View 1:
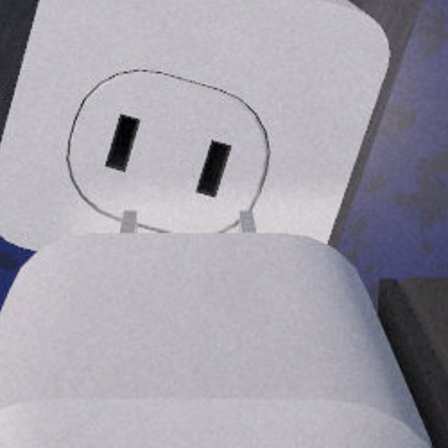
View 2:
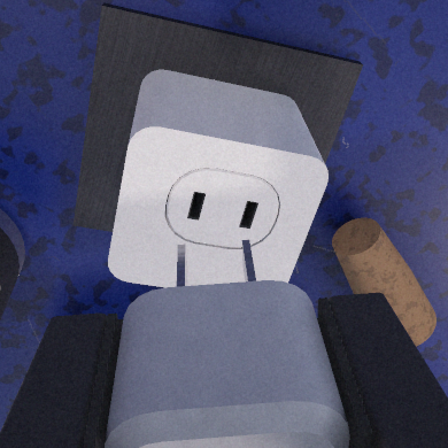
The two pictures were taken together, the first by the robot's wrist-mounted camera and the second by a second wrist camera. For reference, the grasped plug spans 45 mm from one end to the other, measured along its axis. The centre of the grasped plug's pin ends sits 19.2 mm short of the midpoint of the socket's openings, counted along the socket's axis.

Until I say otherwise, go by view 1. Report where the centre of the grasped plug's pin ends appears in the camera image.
(188, 235)
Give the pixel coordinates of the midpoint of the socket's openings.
(168, 156)
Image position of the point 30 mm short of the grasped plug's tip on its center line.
(188, 410)
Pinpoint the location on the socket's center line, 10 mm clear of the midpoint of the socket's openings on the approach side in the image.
(165, 183)
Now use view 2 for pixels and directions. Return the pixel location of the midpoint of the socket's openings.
(222, 210)
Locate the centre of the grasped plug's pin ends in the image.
(214, 253)
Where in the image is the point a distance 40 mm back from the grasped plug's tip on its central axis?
(227, 437)
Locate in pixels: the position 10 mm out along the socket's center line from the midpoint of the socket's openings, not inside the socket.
(225, 236)
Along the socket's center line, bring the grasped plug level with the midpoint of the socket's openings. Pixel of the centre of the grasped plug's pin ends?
(210, 201)
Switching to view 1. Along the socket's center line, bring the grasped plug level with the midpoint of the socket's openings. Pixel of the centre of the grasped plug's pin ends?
(188, 175)
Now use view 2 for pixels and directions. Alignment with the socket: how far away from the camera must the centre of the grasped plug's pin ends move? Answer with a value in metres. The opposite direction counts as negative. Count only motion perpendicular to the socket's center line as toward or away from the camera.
0.0028
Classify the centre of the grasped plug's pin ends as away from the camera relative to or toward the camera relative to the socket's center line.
Toward
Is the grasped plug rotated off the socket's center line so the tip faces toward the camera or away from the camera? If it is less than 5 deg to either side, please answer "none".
none
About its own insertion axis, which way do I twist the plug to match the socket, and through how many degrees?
Clockwise, through 17 degrees.
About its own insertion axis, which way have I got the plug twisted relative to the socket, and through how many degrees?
Counterclockwise, through 17 degrees.
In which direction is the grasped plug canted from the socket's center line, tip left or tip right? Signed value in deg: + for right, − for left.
0
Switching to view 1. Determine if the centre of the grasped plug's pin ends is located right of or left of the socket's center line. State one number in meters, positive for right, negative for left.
0.0029
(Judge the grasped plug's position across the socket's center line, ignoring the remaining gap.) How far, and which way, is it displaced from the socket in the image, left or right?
2.9 mm right
